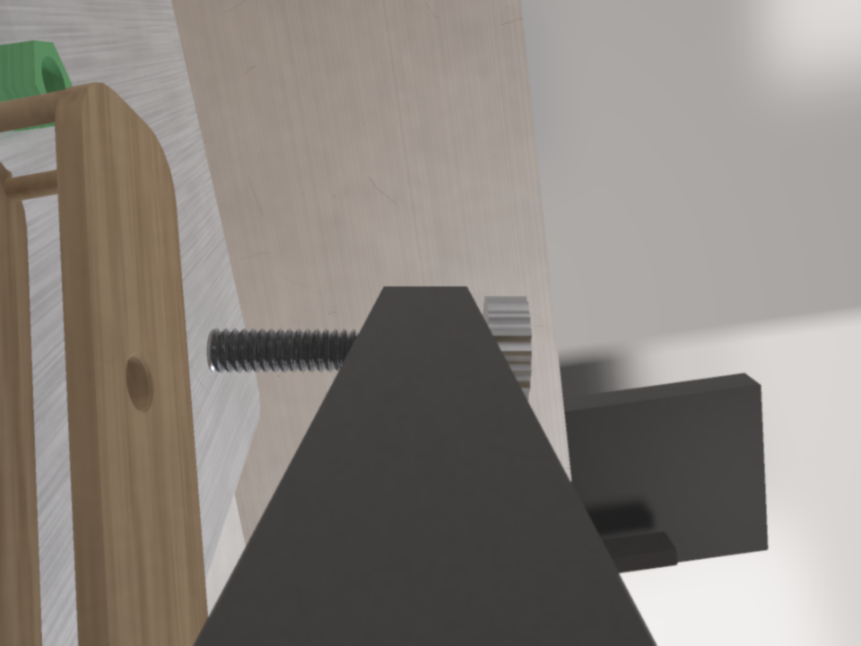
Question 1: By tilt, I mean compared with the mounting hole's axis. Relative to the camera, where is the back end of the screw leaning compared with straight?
Away from the camera
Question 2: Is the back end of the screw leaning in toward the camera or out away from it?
away
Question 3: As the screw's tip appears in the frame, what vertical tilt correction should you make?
Tip tilted down
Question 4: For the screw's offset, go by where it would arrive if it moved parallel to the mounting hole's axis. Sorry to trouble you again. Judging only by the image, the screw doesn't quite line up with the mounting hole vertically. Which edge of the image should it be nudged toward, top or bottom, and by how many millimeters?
Bottom, 4 mm
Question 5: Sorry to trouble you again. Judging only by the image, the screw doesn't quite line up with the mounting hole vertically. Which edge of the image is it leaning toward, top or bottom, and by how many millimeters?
Top, 4 mm
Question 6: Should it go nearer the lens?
Yes
